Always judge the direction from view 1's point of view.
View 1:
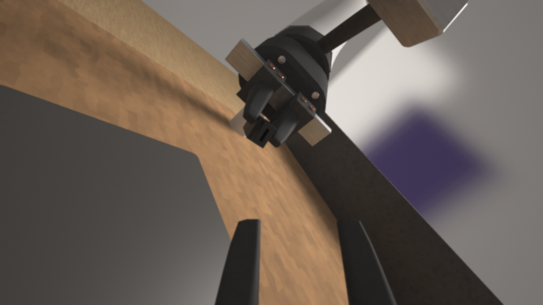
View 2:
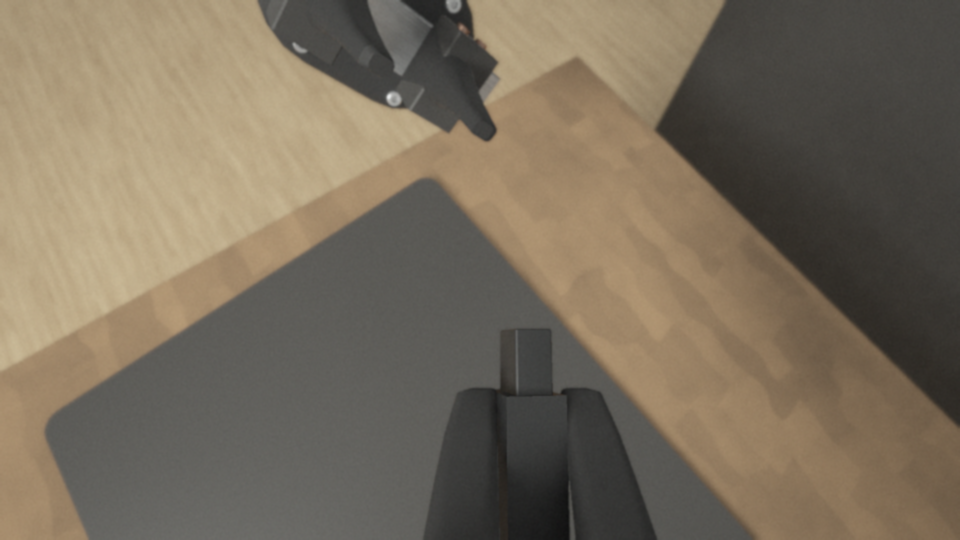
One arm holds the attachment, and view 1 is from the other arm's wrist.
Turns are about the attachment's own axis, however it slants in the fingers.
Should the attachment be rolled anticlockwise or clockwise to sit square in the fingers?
Clockwise
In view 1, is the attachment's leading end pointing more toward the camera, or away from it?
Toward
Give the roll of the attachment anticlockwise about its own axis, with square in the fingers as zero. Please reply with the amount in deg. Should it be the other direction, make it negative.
+11
